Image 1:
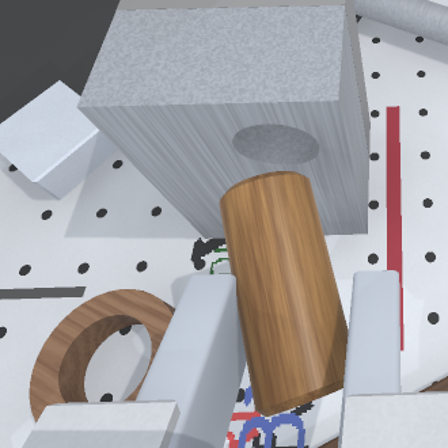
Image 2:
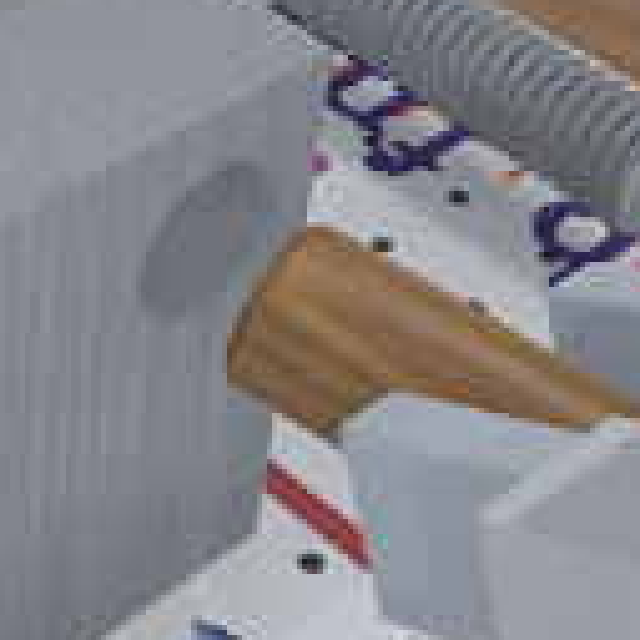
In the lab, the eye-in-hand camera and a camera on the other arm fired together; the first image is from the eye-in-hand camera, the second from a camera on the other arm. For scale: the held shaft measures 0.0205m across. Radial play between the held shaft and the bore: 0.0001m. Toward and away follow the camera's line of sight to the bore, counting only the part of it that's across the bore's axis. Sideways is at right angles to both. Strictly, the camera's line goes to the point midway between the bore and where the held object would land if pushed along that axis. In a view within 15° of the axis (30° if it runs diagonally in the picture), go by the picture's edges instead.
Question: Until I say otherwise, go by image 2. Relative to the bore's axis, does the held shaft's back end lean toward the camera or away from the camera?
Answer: away
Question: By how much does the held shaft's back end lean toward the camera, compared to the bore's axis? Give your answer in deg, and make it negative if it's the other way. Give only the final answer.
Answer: -18
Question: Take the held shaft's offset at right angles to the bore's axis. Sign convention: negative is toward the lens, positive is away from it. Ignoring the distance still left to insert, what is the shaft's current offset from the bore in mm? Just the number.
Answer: -1.0
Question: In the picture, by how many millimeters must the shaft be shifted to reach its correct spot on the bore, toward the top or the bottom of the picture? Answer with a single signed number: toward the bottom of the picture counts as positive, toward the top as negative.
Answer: -1.1 mm
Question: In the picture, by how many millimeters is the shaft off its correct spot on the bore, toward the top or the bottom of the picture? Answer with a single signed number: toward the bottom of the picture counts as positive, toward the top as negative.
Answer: +1.1 mm
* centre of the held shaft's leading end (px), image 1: (264,186)
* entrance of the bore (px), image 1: (276,146)
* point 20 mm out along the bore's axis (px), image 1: (265,226)
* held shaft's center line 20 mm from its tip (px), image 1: (283,273)
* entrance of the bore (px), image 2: (207,241)
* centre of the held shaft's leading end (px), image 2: (264,296)
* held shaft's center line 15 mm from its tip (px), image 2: (385,366)
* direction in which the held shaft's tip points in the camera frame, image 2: [-0.83, -0.49, 0.26]
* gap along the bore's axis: 10.5 mm
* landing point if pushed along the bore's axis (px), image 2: (198,247)
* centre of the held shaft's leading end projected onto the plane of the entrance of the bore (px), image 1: (270,146)
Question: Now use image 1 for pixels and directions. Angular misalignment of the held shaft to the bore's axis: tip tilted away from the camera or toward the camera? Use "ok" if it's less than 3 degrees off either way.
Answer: toward
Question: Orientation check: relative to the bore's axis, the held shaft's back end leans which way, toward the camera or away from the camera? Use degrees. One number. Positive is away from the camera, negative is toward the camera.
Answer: 5
